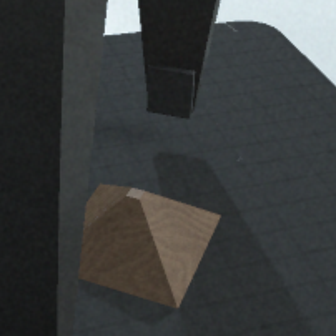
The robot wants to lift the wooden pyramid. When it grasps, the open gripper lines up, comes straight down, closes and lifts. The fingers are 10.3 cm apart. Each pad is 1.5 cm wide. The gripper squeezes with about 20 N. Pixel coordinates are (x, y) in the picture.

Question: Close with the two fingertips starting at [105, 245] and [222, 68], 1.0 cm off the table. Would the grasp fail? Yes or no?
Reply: Yes
